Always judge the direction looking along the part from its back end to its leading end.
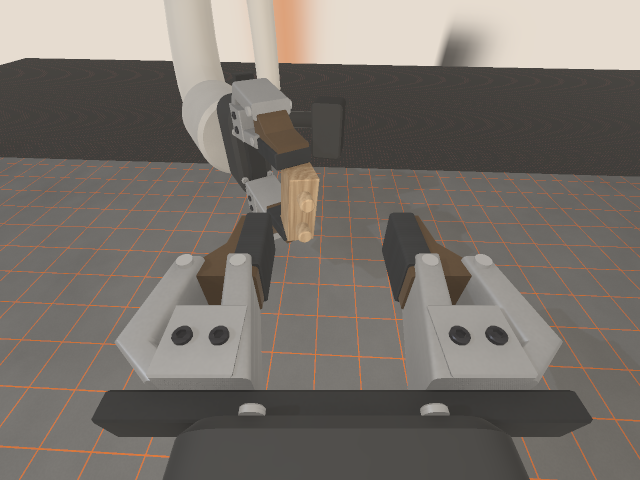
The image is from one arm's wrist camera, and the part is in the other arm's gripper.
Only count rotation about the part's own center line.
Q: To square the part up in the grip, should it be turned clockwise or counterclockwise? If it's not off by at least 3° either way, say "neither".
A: Clockwise
